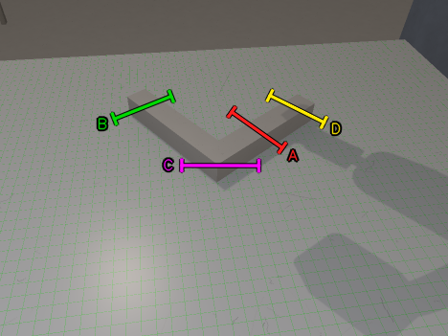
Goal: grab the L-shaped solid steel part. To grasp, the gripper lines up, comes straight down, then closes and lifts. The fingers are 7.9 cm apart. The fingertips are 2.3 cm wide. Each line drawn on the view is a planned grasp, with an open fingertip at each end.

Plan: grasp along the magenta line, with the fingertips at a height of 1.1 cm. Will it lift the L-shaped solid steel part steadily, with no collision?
No
